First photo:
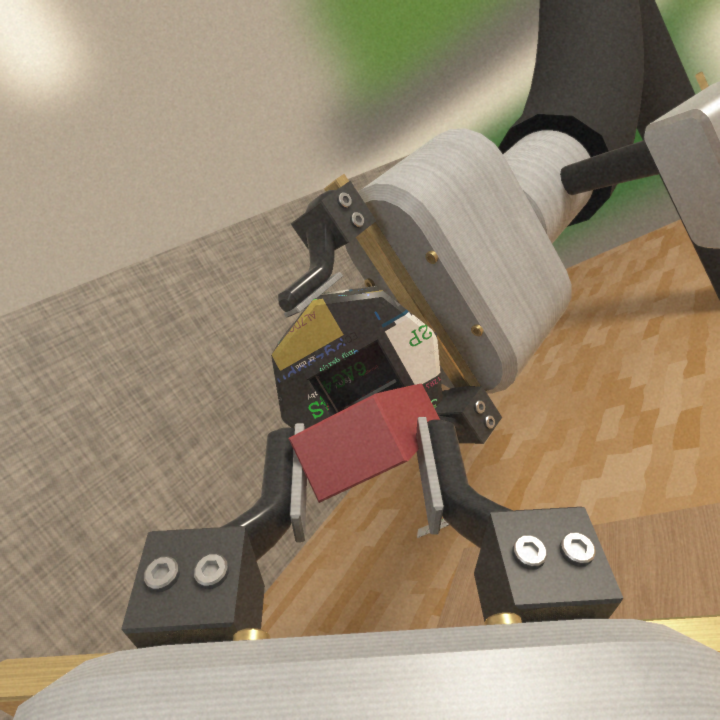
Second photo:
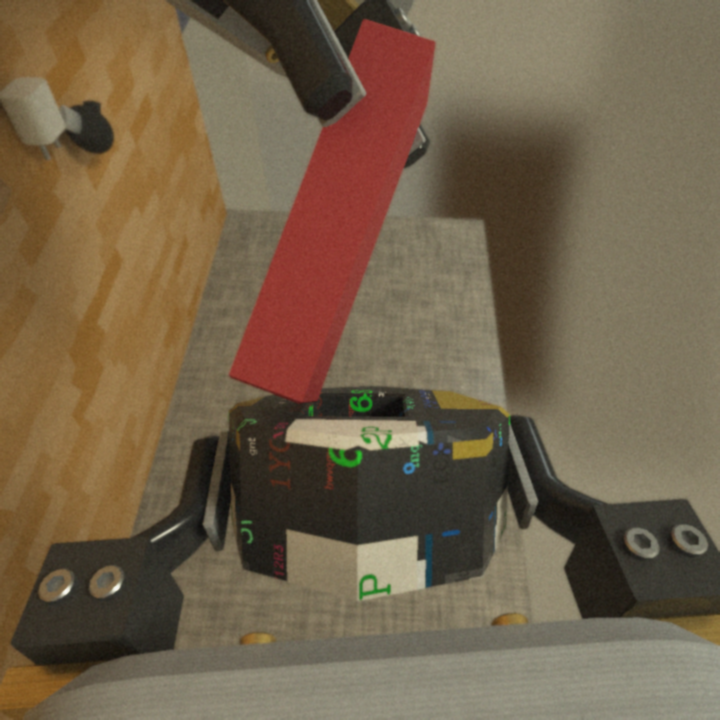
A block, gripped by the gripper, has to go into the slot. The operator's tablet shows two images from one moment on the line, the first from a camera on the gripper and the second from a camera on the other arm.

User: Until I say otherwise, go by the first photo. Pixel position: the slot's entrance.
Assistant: (357, 386)
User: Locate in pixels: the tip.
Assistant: (404, 416)
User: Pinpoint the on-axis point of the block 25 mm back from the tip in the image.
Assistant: (391, 423)
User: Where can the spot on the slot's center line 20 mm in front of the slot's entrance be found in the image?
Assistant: (361, 403)
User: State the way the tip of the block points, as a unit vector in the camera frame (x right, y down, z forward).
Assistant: [0.24, 0.01, 0.97]
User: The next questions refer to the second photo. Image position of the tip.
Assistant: (276, 391)
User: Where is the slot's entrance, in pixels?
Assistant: (357, 403)
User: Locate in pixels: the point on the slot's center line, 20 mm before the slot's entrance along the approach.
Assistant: (357, 313)
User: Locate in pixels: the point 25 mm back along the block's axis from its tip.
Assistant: (318, 279)
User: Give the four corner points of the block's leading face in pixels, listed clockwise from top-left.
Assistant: (230, 378), (257, 381), (314, 402), (298, 403)
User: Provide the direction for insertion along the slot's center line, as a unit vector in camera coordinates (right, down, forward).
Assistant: [0.00, 1.00, 0.10]
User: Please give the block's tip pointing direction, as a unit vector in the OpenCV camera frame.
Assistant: [-0.35, 0.94, -0.04]
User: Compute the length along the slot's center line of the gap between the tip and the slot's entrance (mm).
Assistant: 4.0
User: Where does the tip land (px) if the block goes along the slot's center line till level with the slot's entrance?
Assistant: (276, 410)
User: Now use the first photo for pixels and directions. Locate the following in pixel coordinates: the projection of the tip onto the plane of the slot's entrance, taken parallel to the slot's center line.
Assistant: (402, 412)
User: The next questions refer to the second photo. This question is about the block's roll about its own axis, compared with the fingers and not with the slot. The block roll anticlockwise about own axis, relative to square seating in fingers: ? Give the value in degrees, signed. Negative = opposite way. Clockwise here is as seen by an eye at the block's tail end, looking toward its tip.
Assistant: 24.0
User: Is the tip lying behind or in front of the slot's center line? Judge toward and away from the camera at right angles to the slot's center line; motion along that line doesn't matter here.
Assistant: in front
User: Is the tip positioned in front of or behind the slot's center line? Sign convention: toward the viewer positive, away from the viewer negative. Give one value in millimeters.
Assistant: 6.7
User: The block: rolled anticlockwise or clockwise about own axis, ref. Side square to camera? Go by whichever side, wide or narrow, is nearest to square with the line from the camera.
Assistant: clockwise
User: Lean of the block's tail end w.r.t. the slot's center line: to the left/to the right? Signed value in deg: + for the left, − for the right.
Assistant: -20.7
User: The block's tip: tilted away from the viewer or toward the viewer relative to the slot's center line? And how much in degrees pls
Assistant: 6.4° toward
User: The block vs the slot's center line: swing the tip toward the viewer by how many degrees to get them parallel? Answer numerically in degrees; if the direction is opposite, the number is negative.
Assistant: -6.4
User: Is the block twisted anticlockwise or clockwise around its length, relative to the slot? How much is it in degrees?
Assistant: 1.2° clockwise
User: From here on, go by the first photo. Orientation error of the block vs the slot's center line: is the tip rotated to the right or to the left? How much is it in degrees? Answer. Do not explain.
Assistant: 12.3° right
